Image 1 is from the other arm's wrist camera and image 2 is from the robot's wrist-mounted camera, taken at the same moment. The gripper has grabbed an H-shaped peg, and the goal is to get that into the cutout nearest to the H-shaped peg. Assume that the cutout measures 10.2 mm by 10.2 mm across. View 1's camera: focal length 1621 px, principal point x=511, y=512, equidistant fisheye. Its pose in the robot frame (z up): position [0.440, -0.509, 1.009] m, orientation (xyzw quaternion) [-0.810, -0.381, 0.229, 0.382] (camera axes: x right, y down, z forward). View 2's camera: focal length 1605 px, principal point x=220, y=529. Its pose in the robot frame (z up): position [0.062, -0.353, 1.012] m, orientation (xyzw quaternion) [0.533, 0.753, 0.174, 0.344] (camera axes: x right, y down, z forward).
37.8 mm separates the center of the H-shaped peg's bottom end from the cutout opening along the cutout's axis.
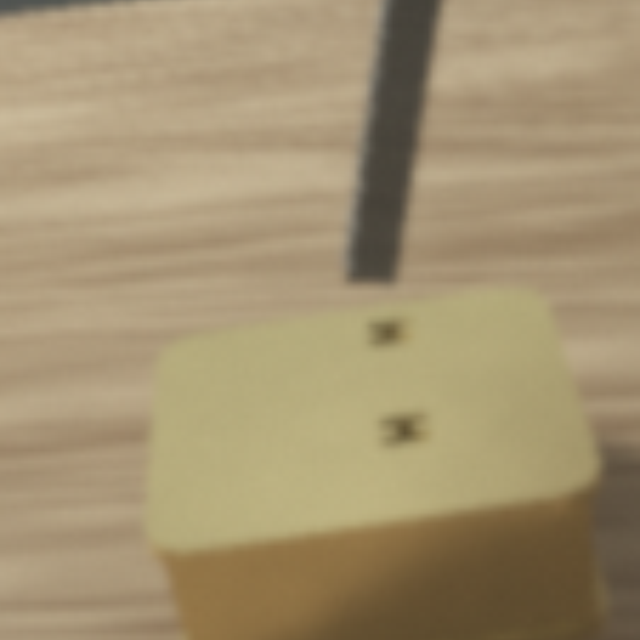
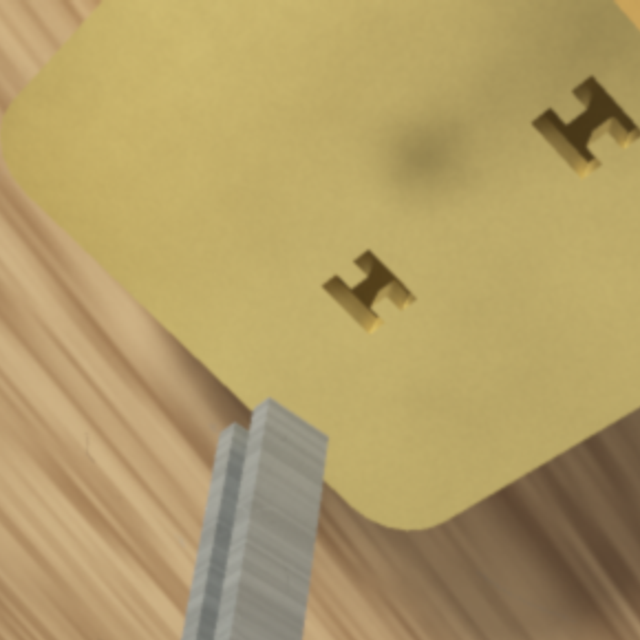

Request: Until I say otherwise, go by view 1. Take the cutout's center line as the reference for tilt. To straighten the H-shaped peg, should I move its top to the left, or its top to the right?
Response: Top to the left
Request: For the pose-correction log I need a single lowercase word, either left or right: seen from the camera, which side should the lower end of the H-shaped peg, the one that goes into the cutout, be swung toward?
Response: right
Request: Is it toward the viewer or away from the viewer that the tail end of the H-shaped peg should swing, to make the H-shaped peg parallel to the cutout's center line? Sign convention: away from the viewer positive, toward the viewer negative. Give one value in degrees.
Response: 0
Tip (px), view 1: x=369, y=272
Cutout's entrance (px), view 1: x=405, y=429
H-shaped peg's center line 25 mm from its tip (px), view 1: x=386, y=155
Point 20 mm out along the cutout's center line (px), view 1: x=393, y=347
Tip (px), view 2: x=273, y=435
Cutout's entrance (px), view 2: x=368, y=292
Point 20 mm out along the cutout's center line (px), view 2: x=329, y=370
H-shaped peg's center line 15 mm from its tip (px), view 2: x=259, y=526
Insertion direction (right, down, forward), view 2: [0.33, -0.63, 0.70]
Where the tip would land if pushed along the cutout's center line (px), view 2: x=355, y=280
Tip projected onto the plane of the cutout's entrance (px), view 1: x=392, y=431
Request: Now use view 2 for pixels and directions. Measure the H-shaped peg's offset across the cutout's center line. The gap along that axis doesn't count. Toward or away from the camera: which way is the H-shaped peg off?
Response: Toward the camera
